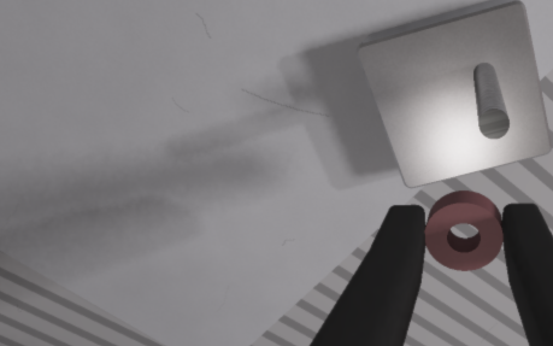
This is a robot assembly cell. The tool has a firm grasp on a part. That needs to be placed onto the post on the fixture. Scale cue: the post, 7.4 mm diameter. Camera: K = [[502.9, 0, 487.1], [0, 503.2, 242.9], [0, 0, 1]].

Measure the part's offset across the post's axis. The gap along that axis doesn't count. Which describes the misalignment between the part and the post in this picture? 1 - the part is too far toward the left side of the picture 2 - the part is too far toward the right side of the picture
1
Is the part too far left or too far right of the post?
left
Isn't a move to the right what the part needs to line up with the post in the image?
Yes
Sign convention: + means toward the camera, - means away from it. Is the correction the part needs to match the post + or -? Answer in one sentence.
The correction is +.
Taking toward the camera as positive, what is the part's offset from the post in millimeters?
-23.9 mm
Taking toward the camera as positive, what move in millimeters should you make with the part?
23.9 mm
